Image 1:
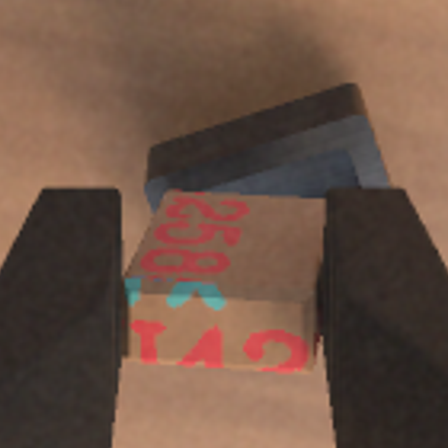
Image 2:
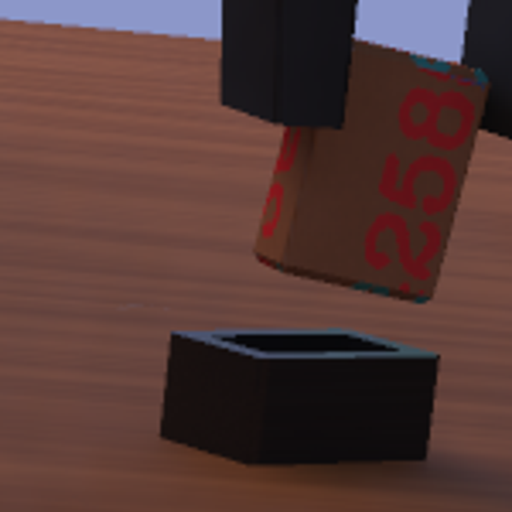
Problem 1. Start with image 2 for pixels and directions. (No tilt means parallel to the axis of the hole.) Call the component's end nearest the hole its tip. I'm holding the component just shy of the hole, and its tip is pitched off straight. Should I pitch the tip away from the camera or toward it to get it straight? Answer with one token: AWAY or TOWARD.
AWAY
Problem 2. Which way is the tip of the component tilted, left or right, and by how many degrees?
Left, 8 degrees
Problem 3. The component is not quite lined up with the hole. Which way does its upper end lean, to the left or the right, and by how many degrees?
To the right, 8°
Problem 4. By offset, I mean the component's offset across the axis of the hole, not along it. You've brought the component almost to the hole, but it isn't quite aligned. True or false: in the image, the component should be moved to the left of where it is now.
True
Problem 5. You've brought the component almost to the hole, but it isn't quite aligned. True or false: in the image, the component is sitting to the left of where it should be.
False
